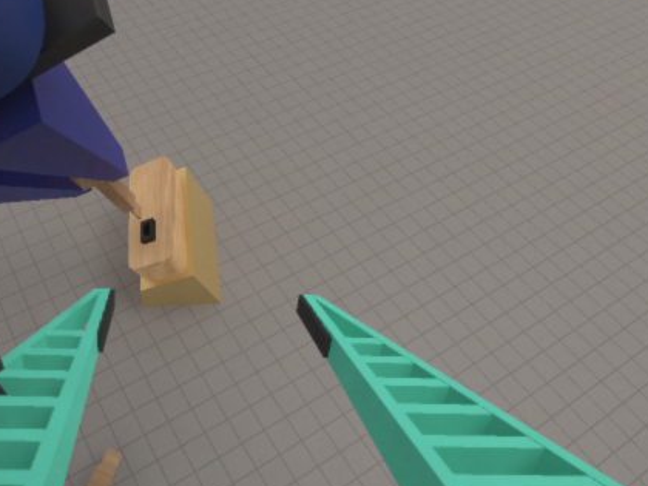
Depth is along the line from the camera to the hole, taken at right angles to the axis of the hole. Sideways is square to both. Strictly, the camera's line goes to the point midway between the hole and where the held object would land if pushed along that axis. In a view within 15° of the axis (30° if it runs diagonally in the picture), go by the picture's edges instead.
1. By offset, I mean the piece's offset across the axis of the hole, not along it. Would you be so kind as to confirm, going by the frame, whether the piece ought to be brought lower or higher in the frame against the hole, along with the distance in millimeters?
Lower, 2.7 mm
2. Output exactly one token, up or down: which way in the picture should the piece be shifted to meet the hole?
down
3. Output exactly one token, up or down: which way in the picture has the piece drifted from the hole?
up
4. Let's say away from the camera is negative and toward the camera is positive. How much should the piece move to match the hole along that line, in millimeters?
+7.3 mm
